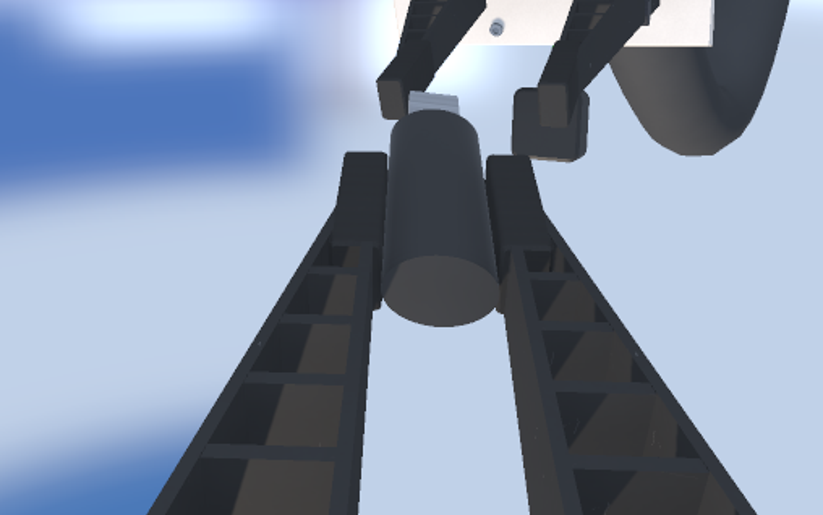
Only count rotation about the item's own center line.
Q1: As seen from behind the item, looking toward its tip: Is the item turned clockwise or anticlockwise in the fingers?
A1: Clockwise
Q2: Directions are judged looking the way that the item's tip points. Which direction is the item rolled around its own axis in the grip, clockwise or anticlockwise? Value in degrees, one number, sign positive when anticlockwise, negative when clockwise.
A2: -6.0
